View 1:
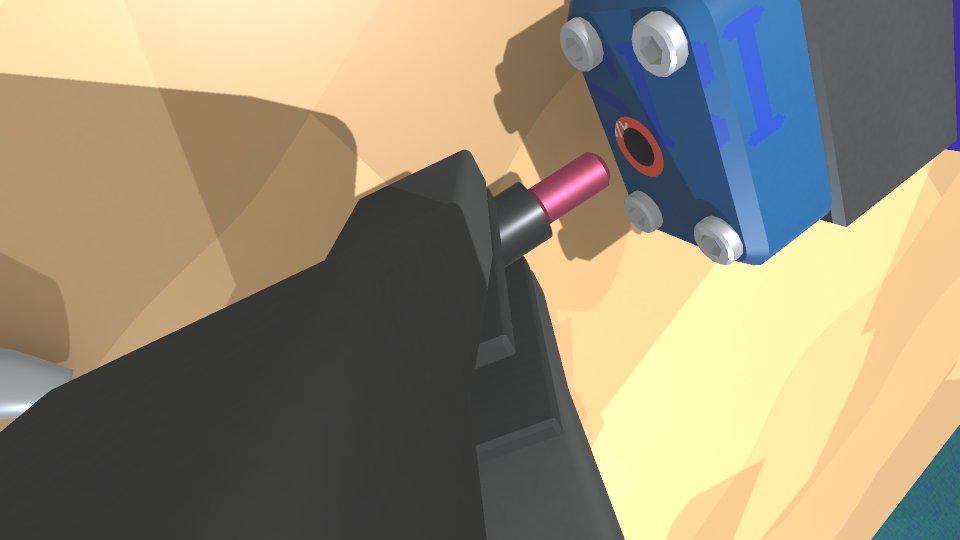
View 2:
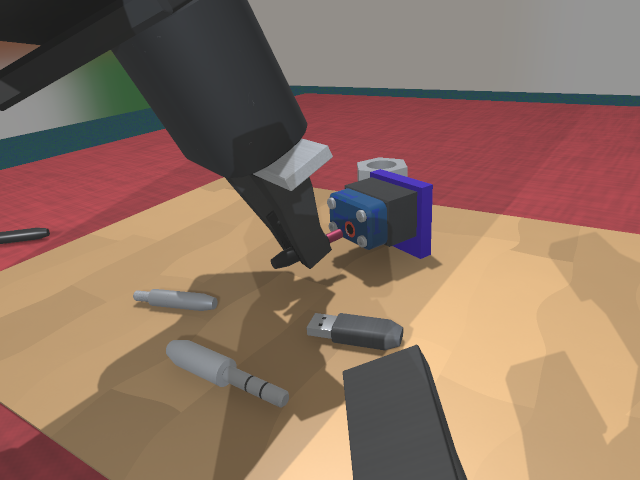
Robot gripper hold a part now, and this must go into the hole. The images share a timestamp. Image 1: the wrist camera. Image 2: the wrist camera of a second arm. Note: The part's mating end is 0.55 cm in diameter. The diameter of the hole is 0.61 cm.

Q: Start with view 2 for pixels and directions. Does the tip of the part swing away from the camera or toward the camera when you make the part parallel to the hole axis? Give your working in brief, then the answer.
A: If it were straight, the part would be seen about 58° from end-on
It's seen about 60° from end-on
Its rear end leans 60 - 58 = 2° away from the camera, so its tip points toward the camera
So: Away
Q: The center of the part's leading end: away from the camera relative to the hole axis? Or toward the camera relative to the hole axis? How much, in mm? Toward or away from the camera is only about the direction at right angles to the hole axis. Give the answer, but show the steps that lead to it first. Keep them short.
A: View 2: tip at (341, 232), hole at (349, 229)
View 1: tip at (601, 166), hole at (638, 147)
Let g be the gap along the axis, d the offset away from view 2's camera, and s the offset downward in view 2
s ≈ 0.2 mm
In view 2 it looks 5.3 mm out along the axis: 0.83 g + 0.55 d = 5.3
In view 1 it looks -0.8 mm across the axis (down is positive): -1.0 d = -0.8
Solving: g = 5.9 mm, d = 0.8 mm
So: 0.8 mm away
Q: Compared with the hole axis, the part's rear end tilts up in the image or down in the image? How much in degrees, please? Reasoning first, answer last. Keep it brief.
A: Tip at (341, 232)
30 mm back along its center line: (296, 253)
If it were straight, that would be at (295, 249)
The difference has a component of 4.4 px down in the image
At about 1.9 px/mm, that's 4.4 / 1.9 = 2.3 mm
Its rear end leans asin(2.3 / 30) = 4° that way, so its tip points up in the image
So: 4 degrees down
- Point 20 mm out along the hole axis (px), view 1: (521, 229)
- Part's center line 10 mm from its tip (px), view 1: (540, 205)
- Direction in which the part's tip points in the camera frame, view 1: [0.84, -0.54, 0.08]
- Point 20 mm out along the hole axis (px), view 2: (320, 239)
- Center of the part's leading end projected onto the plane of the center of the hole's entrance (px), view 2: (349, 229)
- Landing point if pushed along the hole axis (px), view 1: (634, 143)
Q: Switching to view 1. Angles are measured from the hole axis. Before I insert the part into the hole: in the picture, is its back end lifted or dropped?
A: Lifted
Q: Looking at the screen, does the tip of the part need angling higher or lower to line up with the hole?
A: Higher
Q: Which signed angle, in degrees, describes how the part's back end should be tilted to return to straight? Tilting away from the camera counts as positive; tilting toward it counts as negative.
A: -4°
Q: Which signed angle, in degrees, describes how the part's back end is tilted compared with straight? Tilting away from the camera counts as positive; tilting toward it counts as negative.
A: +4°
